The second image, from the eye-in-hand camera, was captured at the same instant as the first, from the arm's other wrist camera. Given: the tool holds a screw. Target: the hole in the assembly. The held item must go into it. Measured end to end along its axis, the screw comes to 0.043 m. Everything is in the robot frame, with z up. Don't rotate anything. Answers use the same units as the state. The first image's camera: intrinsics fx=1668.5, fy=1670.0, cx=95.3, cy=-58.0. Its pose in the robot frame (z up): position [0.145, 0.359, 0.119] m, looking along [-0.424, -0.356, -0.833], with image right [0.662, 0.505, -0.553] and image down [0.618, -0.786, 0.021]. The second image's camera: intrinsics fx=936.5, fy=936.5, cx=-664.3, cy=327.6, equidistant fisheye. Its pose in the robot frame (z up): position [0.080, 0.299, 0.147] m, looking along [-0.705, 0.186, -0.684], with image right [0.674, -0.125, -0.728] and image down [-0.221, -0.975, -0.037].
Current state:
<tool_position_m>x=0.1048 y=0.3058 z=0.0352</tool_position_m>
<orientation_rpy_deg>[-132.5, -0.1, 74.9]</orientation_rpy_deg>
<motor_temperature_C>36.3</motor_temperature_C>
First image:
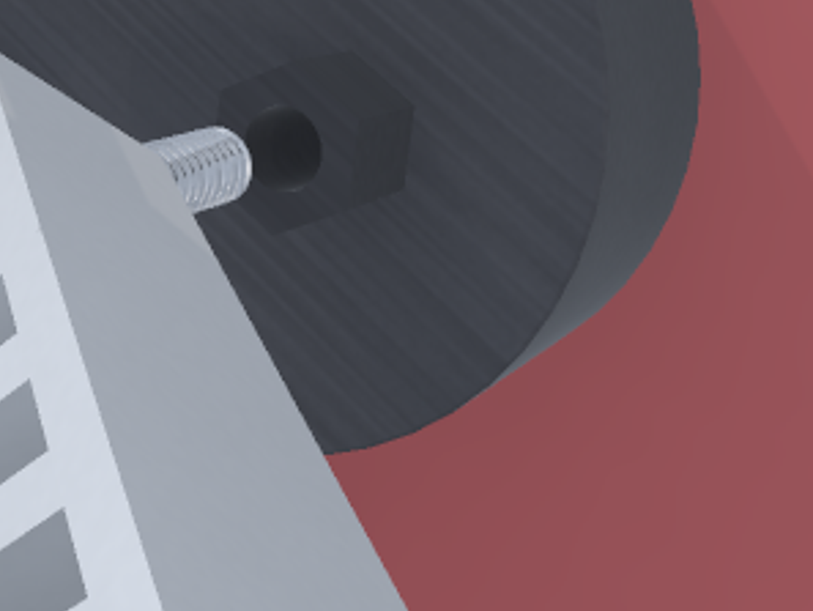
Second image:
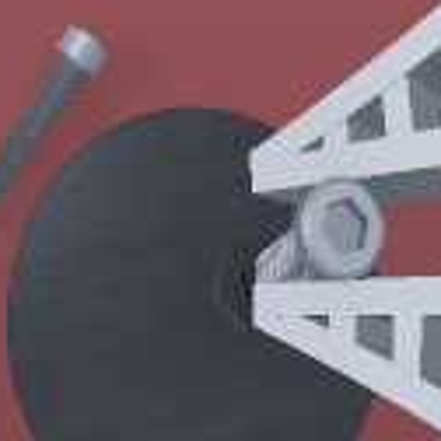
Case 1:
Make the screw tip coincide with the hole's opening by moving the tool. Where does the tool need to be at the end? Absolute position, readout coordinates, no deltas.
x=0.1048 y=0.3056 z=0.0245
